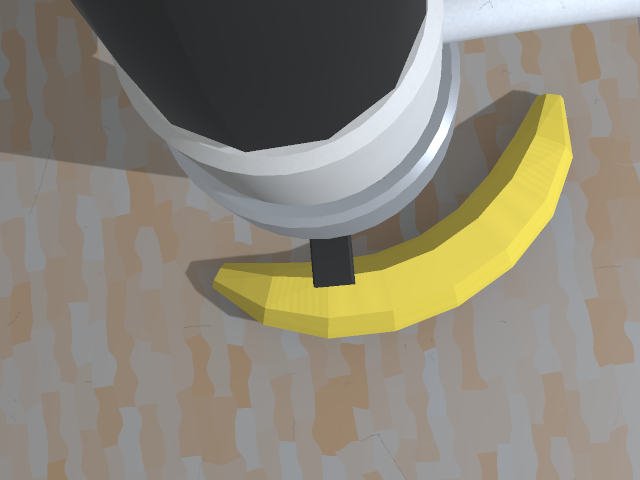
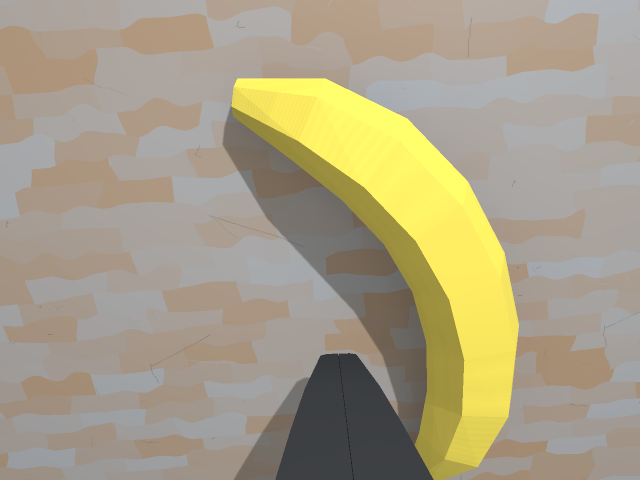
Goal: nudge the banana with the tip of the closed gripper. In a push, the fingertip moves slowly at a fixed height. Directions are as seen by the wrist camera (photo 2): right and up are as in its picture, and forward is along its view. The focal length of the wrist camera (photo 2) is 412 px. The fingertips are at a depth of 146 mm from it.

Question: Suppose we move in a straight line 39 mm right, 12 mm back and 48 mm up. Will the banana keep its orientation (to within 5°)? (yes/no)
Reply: no
